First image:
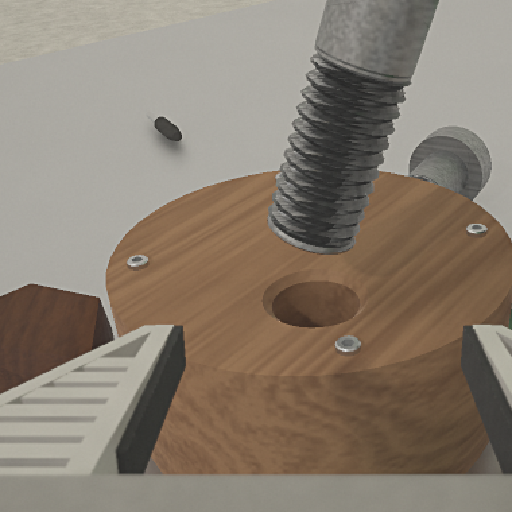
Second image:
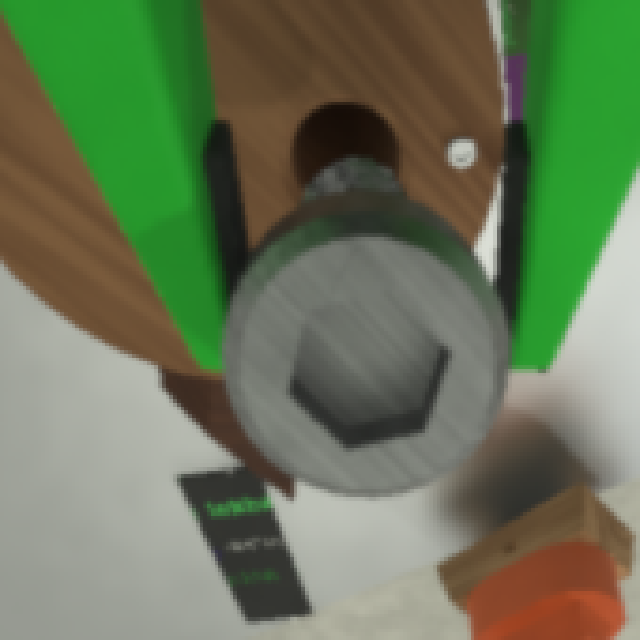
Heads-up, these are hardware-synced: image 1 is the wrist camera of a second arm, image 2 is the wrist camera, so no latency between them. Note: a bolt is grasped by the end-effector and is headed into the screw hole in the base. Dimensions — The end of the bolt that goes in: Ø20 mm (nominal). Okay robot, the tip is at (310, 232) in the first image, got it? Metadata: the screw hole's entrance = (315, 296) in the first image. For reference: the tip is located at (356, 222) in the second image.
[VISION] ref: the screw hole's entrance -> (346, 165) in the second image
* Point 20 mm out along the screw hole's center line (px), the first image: (311, 218)
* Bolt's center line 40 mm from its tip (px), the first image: (368, 45)
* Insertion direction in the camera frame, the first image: [0.04, 0.82, 0.58]
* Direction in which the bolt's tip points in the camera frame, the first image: [-0.28, 0.81, 0.51]
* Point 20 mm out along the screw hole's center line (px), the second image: (346, 225)
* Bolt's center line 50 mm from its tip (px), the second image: (363, 303)
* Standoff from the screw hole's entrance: 17.6 mm
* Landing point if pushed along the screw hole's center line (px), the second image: (355, 169)
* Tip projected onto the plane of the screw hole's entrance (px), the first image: (313, 301)
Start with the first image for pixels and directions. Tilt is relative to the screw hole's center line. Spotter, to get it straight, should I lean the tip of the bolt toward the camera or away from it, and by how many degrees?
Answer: Away from the camera, 2°
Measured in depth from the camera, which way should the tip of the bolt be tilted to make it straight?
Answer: Away from the camera
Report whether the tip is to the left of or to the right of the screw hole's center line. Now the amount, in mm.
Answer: Left, 0.4 mm
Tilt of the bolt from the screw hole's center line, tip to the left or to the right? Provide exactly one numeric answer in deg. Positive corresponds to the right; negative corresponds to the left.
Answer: -19
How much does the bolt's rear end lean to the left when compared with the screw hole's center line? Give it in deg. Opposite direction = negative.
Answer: -19
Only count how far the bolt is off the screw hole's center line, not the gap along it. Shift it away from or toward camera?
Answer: Away
